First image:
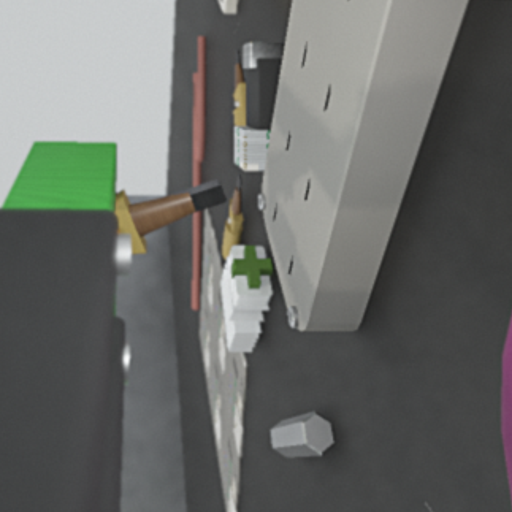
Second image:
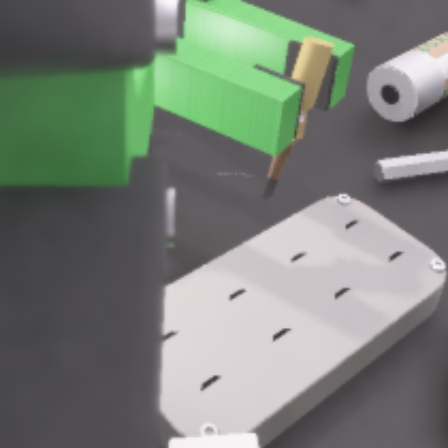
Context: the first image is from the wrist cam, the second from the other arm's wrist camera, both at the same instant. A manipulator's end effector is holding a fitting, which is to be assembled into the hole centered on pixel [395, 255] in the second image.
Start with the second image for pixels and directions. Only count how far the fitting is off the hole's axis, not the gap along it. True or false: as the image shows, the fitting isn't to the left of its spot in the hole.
False
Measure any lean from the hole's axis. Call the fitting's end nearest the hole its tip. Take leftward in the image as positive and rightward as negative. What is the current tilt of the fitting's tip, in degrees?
7°
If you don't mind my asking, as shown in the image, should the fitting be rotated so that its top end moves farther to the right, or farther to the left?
Its top end should move 7° farther to the left.
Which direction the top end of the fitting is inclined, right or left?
It is inclined to the right.
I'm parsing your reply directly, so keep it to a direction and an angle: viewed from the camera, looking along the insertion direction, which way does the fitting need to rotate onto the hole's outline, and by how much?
clockwise 14°
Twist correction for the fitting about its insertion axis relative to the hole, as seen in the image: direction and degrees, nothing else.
clockwise 14°
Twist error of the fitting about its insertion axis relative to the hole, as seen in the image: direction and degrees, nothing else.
counterclockwise 14°
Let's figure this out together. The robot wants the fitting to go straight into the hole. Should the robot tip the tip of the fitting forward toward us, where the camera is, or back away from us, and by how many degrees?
Back away from us, 20 degrees.
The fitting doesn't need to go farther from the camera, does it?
Yes, it does.
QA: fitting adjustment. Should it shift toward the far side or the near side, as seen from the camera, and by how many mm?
Far side, 13.5 mm
